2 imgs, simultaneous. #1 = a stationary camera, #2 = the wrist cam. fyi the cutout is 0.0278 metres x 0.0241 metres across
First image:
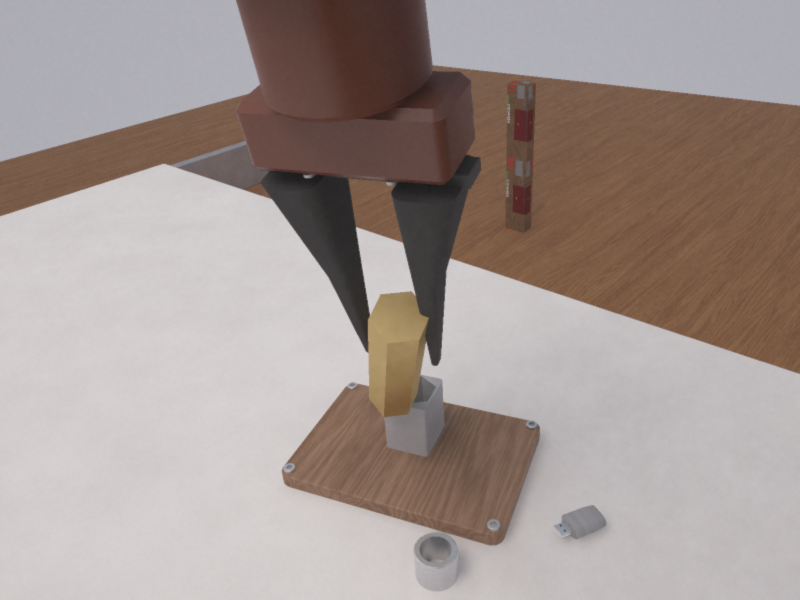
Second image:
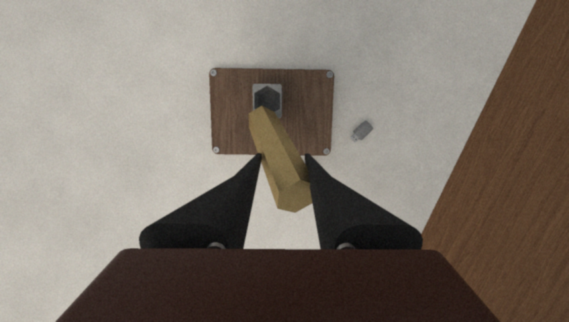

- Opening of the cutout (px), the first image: (413, 389)
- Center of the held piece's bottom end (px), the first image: (393, 395)
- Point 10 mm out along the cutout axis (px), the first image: (412, 376)
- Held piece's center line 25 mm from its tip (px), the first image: (394, 379)
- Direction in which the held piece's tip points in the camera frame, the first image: [-0.04, 0.47, 0.88]
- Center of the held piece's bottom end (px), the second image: (261, 119)
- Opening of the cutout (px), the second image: (267, 100)
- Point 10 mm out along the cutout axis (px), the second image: (266, 99)
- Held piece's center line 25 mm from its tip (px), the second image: (268, 133)
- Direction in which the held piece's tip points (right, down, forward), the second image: [-0.29, -0.59, 0.76]
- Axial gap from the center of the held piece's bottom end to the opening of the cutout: 0.0078 m
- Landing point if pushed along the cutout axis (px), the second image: (262, 119)
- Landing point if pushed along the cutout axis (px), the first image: (394, 406)

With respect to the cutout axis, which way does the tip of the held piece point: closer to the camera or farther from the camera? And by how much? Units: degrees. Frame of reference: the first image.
32.1 degrees farther

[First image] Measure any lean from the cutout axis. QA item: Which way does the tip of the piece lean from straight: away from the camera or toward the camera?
The tip leans 32.1° away from the camera.

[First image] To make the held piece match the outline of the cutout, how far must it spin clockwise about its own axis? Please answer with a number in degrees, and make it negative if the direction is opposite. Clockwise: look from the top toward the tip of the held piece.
0.4

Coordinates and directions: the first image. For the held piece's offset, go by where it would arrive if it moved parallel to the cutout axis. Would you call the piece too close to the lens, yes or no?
Yes

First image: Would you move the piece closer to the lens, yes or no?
No

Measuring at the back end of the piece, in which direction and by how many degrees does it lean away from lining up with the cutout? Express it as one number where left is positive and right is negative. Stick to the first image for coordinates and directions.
-3.9°

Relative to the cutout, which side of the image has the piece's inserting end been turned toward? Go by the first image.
Left

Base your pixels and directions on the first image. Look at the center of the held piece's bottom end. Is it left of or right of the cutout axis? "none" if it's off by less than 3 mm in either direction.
Left

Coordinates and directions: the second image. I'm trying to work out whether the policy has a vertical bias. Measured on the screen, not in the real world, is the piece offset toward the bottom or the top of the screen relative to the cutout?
Bottom

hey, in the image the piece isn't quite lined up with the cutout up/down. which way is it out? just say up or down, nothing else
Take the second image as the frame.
down
